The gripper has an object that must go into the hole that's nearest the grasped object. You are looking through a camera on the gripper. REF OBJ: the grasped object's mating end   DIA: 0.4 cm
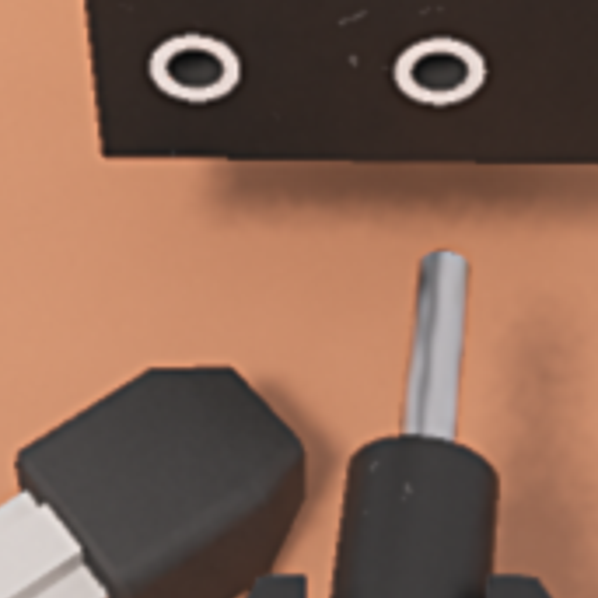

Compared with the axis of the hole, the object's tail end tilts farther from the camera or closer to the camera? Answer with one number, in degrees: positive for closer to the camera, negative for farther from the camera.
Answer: -1
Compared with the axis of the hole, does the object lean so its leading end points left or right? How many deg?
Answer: 7° right
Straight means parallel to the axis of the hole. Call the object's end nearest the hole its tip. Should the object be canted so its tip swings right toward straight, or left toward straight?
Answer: Left
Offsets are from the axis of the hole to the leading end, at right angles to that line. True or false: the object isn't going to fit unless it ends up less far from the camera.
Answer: True
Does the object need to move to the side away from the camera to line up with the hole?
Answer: No
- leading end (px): (444, 262)
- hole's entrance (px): (439, 71)
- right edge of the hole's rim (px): (470, 70)
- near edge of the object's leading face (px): (444, 250)
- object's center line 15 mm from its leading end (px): (427, 438)
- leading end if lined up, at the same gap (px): (447, 238)
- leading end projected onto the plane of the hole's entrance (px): (437, 95)
